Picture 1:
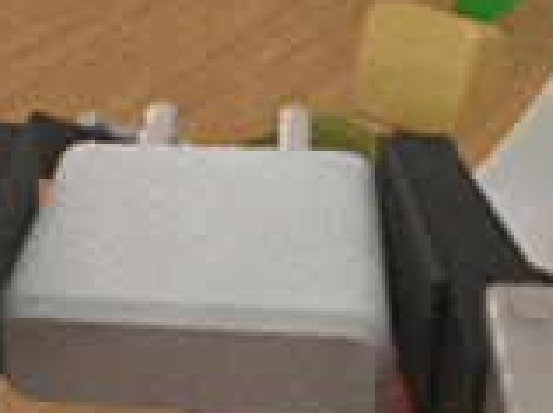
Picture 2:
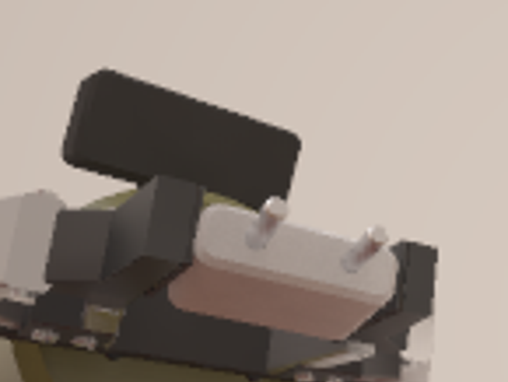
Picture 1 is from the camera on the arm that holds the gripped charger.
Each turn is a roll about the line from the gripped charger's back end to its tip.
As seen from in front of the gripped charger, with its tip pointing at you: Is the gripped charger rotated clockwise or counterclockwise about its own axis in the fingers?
clockwise

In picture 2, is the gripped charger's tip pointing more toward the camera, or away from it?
toward

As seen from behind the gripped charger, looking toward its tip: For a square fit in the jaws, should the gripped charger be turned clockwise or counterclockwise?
clockwise

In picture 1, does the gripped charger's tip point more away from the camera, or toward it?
away
